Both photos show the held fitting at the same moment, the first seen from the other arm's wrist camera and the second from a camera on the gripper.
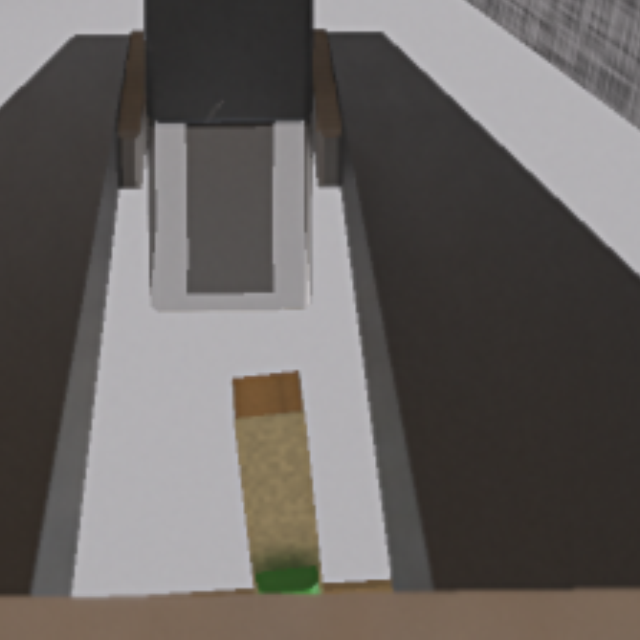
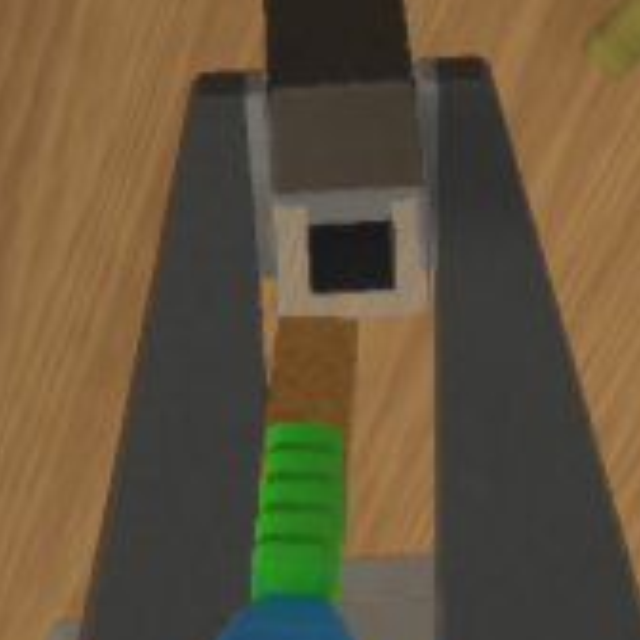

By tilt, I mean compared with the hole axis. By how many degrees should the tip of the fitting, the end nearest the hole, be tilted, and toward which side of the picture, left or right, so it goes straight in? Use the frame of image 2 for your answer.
6° to the left

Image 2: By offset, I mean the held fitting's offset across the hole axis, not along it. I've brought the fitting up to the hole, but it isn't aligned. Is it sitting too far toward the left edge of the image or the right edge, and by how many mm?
The left edge, 3.3 mm

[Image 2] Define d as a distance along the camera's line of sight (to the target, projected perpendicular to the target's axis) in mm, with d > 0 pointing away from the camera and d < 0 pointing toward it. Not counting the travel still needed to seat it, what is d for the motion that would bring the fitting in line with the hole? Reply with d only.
1.7
